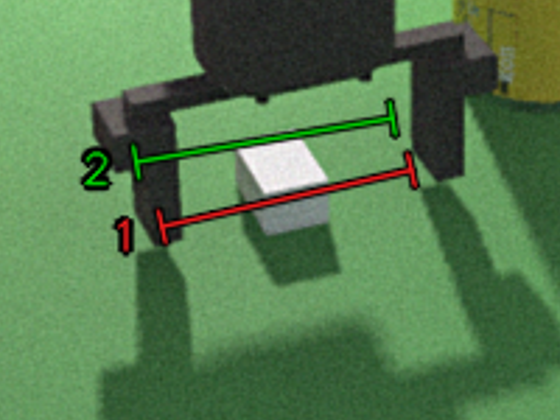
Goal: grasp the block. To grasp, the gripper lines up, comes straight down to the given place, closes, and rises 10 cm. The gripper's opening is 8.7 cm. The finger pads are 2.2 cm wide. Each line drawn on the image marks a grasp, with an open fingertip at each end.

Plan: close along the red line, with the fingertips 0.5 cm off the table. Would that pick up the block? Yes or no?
Yes
